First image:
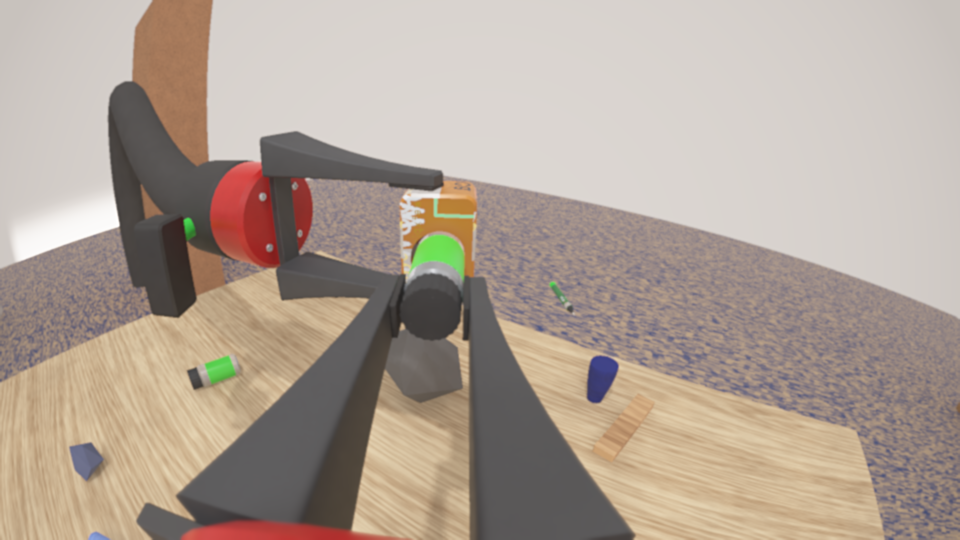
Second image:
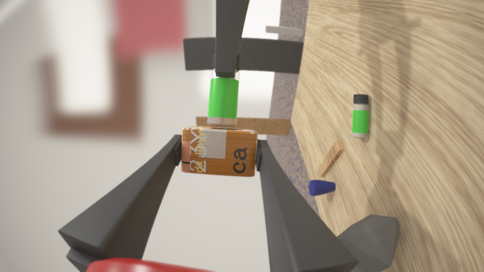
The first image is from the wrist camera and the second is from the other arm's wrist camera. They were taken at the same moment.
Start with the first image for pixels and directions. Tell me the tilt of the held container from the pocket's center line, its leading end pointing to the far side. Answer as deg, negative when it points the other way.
0
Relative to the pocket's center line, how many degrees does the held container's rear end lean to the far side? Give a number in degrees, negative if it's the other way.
0
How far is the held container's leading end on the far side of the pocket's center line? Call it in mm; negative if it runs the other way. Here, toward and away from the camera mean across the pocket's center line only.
-4.5
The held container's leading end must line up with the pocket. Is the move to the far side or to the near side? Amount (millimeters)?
Far side, 4.5 mm
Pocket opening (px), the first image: [437, 259]
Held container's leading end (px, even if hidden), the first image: [440, 252]
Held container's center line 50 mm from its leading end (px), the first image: [432, 304]
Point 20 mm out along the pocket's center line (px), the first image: [434, 276]
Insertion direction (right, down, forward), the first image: [-0.03, -0.42, 0.91]
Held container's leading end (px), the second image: [221, 126]
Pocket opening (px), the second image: [226, 128]
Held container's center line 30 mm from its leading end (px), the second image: [224, 88]
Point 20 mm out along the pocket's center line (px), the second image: [228, 103]
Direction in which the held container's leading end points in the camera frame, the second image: [-0.06, 0.99, 0.08]
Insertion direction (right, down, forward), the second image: [-0.06, 0.99, 0.08]
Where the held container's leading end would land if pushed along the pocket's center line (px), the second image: [221, 128]
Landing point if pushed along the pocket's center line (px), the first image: [440, 251]
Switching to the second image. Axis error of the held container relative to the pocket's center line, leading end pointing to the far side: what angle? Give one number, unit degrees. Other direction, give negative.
0
